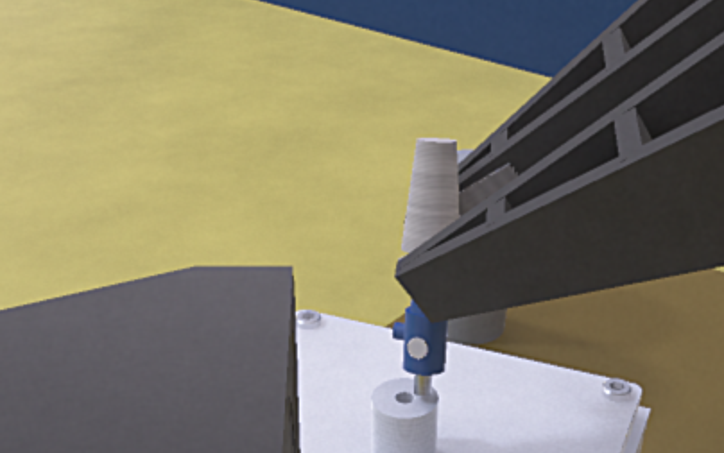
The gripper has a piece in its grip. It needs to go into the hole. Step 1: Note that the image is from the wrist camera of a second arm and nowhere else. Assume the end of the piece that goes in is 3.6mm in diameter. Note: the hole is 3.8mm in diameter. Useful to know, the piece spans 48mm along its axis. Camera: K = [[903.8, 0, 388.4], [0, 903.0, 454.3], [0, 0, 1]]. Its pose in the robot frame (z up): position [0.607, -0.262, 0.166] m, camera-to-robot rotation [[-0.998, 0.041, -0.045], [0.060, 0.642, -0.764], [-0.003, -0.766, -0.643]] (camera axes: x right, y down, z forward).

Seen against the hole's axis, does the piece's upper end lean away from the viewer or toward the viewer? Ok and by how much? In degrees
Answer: Away, 16 degrees
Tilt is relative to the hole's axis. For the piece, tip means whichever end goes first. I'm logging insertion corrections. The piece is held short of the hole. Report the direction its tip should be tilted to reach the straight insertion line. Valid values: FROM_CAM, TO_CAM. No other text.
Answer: FROM_CAM
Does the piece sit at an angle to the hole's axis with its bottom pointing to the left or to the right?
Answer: Left
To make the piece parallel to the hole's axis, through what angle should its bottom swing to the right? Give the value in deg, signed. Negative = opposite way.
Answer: +2
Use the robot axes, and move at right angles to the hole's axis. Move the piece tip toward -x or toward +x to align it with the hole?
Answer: +x
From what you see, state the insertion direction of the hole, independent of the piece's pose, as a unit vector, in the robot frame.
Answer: [0.00, 0.00, -1.00]
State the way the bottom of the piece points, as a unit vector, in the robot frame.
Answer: [0.06, 0.27, -0.96]
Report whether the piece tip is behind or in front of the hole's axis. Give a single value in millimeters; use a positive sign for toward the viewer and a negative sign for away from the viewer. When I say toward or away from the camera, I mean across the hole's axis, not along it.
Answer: +0.3
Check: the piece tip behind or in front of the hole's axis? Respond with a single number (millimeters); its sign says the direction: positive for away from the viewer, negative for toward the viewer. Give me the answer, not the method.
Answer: -0.3
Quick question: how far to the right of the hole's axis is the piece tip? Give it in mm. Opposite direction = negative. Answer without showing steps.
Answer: +3.5
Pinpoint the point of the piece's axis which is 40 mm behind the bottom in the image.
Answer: (434, 185)
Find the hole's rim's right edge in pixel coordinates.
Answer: (414, 397)
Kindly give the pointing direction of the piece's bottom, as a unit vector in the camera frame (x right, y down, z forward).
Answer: [-0.04, 0.91, 0.41]
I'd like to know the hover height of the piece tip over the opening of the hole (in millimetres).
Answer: 1.3 mm
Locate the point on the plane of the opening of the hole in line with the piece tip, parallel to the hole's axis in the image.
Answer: (422, 398)
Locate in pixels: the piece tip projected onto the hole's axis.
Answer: (404, 392)
